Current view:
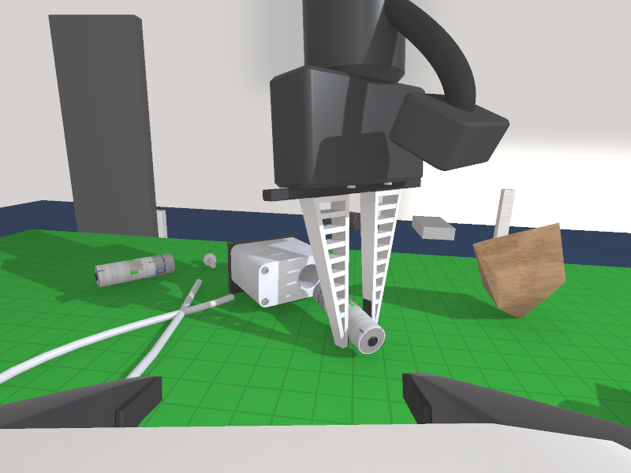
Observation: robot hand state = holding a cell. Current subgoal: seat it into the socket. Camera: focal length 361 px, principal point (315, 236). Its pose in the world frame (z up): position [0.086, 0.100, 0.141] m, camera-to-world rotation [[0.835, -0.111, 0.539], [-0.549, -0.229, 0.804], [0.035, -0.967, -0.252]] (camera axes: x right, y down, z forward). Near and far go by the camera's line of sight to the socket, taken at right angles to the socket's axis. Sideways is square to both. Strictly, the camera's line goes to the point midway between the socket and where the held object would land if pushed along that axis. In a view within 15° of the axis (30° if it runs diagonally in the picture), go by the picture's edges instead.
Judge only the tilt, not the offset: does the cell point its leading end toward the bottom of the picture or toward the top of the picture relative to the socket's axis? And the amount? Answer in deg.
Up, 9 deg
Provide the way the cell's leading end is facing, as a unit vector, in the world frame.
[0.13, 0.99, 0.10]
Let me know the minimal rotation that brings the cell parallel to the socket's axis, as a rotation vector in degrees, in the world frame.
[-6, 0, 8]
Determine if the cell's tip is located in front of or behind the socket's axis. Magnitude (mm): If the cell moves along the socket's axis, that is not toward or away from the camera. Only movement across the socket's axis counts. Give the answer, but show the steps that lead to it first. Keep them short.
Leading end at (324, 290), socket at (310, 277)
Gap along the axis ≈ 21.0 mm
Pushed straight in, it lands at (310, 282)
Its miss has a component of 2.9 px away from the viewer
Scale that way ≈ 0.91 px/mm
Offset = 2.9 / 0.91 = 3.2 mm
Answer: Behind, 3.2 mm
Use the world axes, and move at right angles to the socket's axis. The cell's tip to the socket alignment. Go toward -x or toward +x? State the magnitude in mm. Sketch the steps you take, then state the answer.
Move toward the bottom of the picture ≈ -3.9 mm, along [-0.58, 0.00, -0.81]
Move away from the viewer ≈ -3.2 mm, along [0.81, 0.00, -0.58]
x: -3.9 × -0.58 + -3.2 × 0.81 = -0.3 mm
Answer: -x, 0.3 mm
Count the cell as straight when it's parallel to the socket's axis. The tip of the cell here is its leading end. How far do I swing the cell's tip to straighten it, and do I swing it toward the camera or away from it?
3°, toward the camera
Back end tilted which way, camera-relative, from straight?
Toward the camera.
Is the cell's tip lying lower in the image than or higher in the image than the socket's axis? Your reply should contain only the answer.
Lower
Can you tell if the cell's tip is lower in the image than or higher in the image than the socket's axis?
Lower
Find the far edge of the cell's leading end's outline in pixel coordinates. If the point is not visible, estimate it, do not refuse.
(332, 296)
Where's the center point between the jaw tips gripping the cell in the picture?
(356, 338)
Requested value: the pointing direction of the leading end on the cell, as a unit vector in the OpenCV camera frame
[-0.43, -0.34, 0.84]
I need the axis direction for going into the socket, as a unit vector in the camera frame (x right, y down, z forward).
[-0.55, -0.23, 0.80]
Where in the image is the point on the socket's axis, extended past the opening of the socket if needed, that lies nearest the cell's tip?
(324, 285)
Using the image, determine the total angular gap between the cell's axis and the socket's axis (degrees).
10 deg
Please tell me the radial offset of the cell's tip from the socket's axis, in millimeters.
5.0 mm
